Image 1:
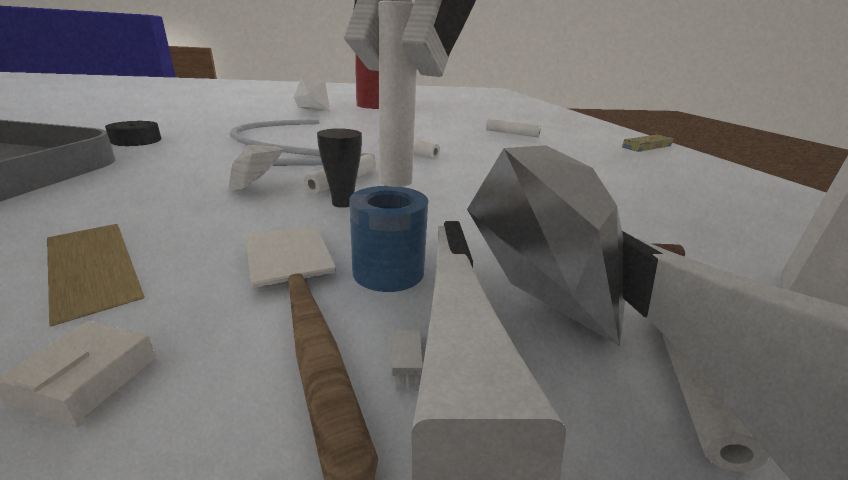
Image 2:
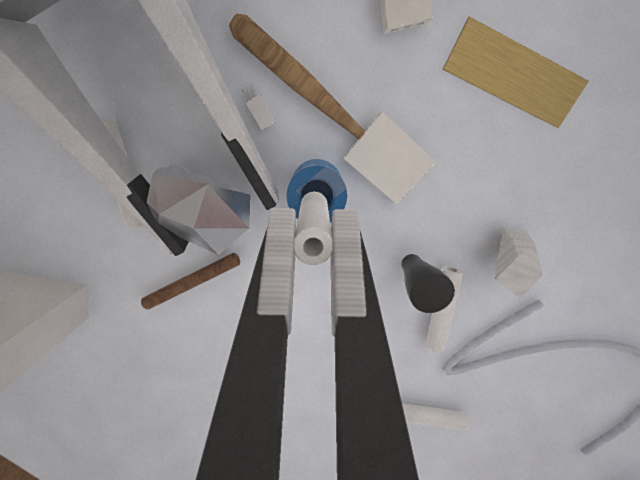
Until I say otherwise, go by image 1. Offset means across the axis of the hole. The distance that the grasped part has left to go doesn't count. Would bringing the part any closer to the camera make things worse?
No
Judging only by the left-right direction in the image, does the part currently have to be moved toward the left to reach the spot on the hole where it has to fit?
Yes
